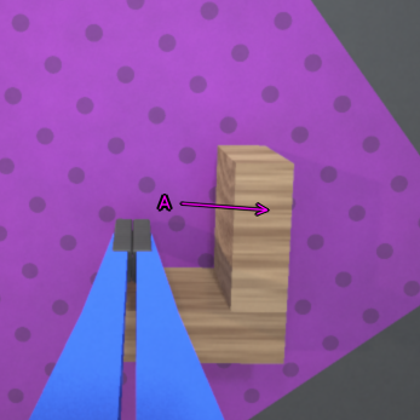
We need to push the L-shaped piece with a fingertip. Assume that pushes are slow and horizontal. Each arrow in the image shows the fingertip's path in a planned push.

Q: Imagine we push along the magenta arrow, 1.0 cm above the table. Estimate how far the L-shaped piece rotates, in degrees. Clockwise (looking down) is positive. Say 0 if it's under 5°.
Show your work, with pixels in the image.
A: The push goes from (181, 203) to (266, 210).
In the image, it goes mostly right.
The center of mass is at (218, 270). Projected to the push's height, it's at (216, 266).
The push's line passes above the center of mass.
Pushing right, above the center of mass, turns it clockwise.
Answer: 31
